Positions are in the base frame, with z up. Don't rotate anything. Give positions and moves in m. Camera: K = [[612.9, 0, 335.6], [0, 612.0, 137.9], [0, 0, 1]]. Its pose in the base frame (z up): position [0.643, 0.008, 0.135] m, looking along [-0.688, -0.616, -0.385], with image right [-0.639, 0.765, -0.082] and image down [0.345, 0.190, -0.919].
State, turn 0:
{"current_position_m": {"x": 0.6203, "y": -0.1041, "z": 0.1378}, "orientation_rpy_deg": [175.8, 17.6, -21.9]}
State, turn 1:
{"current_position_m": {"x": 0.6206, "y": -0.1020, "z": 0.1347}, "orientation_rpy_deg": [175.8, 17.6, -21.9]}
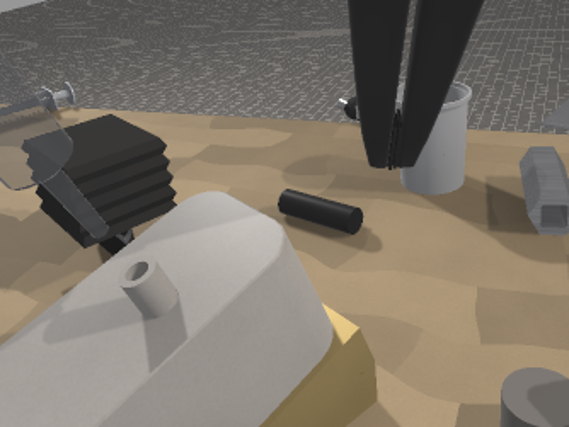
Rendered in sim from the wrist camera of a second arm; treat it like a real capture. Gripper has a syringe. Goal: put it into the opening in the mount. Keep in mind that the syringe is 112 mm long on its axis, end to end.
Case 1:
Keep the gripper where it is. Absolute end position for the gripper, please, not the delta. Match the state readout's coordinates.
{"x": 0.6206, "y": -0.1020, "z": 0.1347}
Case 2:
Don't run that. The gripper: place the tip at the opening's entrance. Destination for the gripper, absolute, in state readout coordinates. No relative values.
{"x": 0.6172, "y": -0.0978, "z": 0.1246}
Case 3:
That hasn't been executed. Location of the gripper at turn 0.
{"x": 0.6203, "y": -0.1041, "z": 0.1378}
